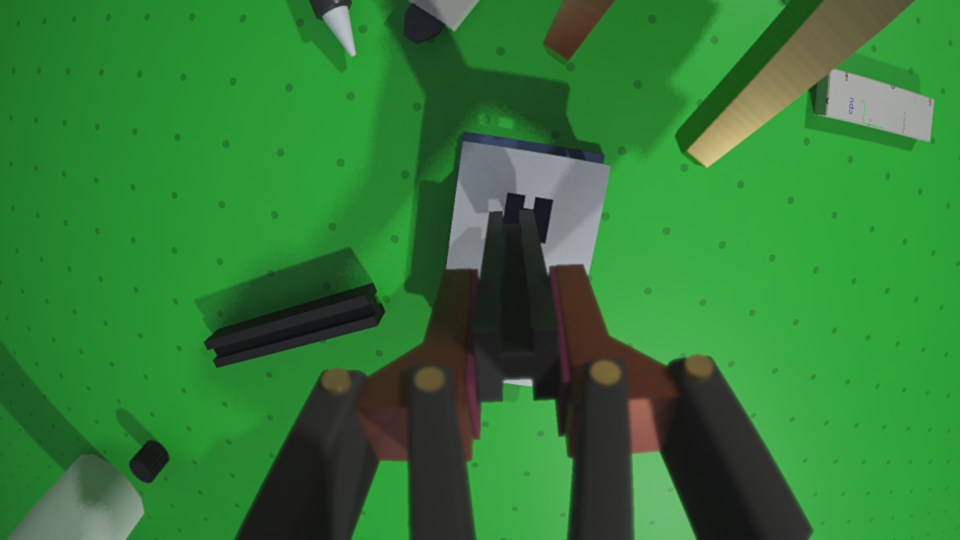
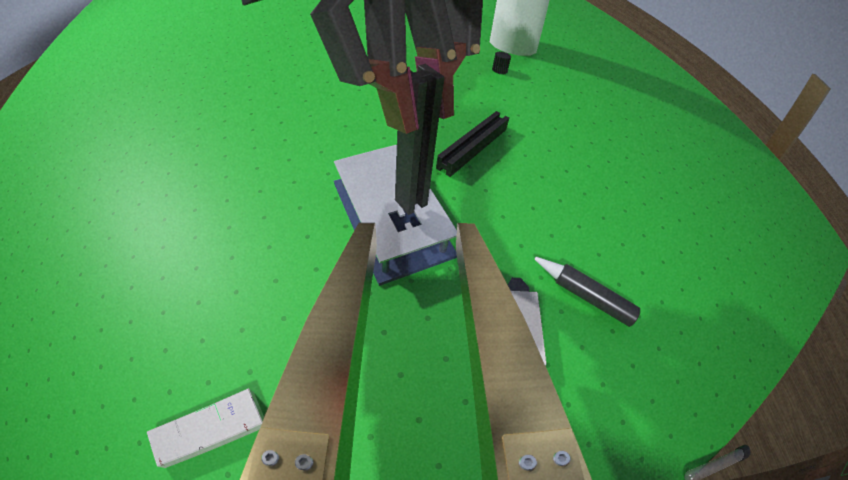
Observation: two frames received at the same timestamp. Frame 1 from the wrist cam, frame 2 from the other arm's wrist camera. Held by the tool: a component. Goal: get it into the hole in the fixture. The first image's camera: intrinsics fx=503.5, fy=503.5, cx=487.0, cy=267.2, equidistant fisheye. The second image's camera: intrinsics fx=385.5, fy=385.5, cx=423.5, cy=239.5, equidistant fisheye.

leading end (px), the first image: (511, 231)
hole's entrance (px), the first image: (526, 218)
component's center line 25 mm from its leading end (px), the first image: (512, 254)
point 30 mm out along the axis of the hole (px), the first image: (531, 242)
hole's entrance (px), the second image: (404, 218)
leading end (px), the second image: (411, 203)
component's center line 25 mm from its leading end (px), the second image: (413, 172)
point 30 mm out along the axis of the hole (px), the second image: (407, 184)
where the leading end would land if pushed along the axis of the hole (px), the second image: (410, 213)
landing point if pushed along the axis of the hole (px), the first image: (511, 224)
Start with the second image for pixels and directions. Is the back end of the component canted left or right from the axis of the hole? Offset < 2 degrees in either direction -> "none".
none
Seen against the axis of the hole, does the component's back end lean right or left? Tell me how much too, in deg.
0.1 degrees right
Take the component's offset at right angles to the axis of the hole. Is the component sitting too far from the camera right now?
Yes
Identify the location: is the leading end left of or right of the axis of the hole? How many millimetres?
3.0 mm right
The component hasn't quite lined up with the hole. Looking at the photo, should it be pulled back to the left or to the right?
It should be pulled back to the left.
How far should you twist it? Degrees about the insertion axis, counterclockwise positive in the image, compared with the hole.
-11.4
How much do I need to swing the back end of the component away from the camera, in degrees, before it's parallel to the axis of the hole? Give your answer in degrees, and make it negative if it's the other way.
-0.1
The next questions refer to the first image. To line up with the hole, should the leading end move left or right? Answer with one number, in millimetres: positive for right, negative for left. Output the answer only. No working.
+5.2
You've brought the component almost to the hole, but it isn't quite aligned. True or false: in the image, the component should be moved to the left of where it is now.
False
